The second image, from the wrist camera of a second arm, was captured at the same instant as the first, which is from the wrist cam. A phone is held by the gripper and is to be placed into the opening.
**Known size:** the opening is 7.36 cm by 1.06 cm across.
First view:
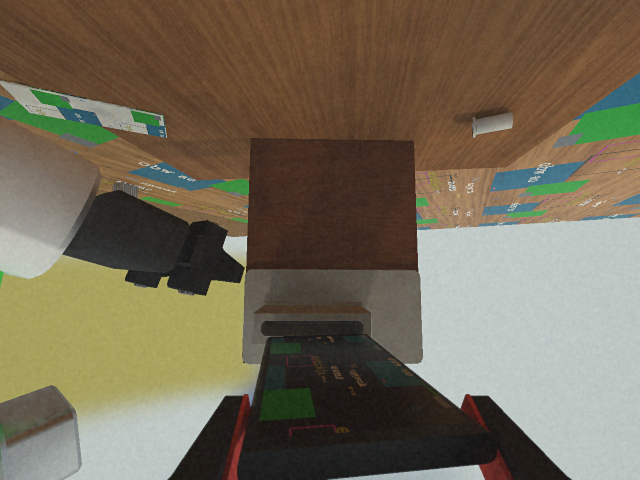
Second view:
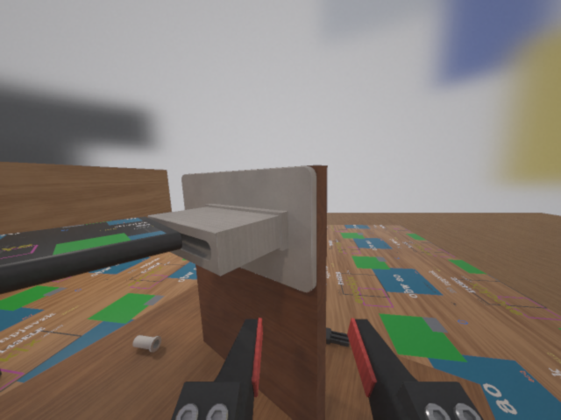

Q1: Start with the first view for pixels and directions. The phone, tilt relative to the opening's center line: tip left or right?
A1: Left

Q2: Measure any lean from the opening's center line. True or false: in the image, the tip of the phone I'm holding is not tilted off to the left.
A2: False

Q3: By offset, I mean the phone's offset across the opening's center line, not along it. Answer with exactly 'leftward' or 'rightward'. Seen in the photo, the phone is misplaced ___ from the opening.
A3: rightward

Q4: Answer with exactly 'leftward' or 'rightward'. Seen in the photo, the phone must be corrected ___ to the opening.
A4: leftward

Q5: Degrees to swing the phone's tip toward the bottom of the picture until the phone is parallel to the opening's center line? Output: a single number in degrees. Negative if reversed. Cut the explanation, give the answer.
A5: 0.6

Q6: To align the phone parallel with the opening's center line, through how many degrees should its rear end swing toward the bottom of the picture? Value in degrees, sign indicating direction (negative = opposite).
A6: -0.6

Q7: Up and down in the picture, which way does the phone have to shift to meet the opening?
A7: Up

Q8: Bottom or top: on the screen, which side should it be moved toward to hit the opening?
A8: top

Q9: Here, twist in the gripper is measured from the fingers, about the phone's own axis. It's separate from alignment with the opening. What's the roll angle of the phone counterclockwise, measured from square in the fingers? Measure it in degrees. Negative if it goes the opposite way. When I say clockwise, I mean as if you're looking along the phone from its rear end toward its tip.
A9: 0.0

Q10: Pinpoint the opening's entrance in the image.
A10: [312, 328]

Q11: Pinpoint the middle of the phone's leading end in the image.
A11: [318, 341]

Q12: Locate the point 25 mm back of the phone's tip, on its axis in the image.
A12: [324, 352]

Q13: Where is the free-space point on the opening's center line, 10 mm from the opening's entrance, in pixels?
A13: [312, 331]

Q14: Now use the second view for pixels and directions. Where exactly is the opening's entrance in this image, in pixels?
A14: [176, 239]

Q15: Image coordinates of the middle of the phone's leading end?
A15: [159, 229]

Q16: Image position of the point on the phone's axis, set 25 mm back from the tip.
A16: [102, 239]

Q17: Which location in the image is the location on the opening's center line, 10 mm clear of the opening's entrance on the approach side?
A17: [158, 244]

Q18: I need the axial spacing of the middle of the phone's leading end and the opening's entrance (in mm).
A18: 7

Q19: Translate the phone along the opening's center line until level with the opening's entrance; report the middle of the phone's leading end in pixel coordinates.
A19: [171, 227]

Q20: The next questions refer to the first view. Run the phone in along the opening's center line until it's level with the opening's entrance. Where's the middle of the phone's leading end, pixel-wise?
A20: [318, 339]
